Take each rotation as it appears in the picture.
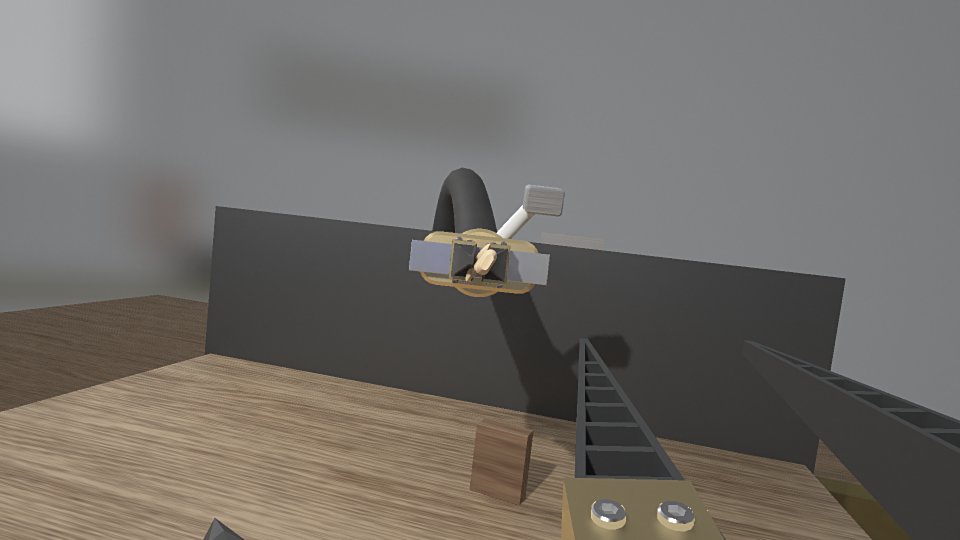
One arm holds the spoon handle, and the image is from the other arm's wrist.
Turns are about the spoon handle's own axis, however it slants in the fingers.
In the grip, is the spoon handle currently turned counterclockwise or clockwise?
clockwise
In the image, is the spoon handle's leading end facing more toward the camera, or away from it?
toward
